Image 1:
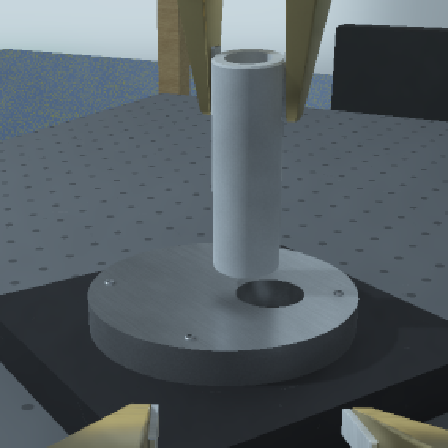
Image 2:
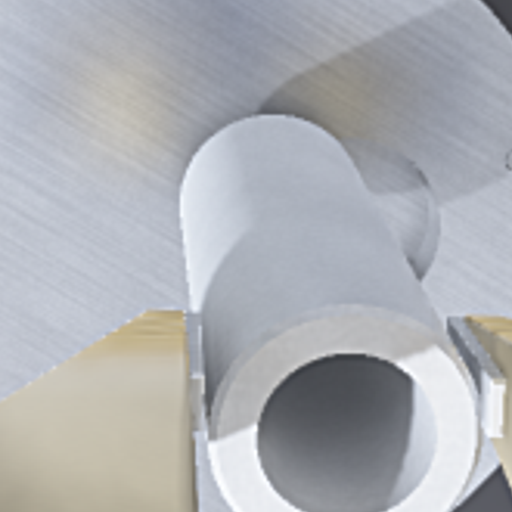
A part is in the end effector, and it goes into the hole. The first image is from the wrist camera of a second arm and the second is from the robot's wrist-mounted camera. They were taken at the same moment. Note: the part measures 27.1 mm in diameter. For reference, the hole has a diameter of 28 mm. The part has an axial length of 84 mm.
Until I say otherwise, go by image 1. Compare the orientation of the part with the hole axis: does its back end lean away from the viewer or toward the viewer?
toward

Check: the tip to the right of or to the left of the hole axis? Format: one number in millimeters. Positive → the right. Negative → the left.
-10.1

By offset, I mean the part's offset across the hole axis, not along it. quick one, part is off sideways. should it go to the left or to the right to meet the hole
to the right

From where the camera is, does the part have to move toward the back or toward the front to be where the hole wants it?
front

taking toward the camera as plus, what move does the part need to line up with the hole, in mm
+9.6 mm

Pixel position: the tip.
(246,262)

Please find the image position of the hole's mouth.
(269,293)

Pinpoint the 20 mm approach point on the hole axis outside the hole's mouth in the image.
(271,247)

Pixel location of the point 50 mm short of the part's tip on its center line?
(247,147)

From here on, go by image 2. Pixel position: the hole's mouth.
(350,227)

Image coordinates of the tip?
(270,203)

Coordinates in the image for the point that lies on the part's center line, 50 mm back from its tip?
(308,318)

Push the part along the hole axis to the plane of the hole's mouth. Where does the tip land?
(267,193)

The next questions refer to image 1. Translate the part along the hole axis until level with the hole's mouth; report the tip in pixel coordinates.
(245,283)

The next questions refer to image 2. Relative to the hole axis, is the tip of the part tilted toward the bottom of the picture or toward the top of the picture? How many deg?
up, 6 degrees
